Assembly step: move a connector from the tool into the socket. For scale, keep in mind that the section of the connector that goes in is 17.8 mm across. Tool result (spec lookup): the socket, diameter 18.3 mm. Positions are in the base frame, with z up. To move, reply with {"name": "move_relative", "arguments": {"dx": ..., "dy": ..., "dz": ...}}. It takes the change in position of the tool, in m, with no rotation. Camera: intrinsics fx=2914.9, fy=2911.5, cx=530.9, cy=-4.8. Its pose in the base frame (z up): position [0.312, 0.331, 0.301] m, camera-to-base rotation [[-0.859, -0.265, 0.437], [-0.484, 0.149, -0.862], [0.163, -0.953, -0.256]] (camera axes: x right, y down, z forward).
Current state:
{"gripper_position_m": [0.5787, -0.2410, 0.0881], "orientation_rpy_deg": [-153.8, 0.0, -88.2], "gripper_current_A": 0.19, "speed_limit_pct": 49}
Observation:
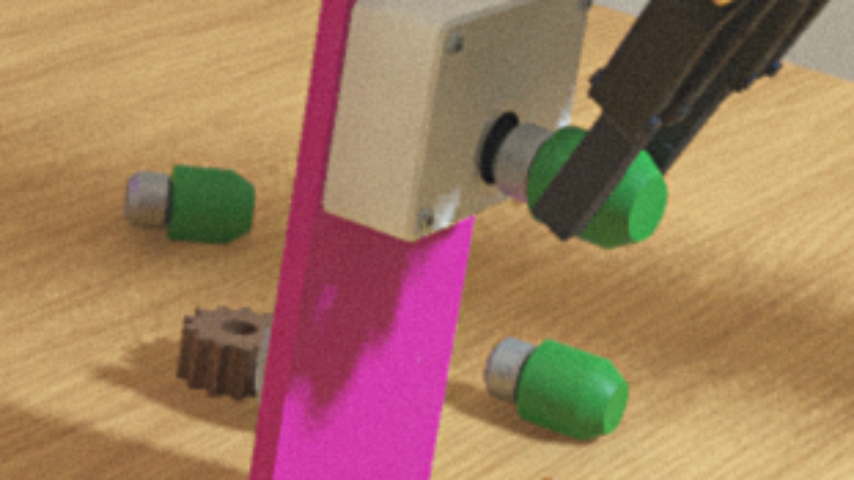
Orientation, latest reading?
[-153.8, 0.0, -88.2]
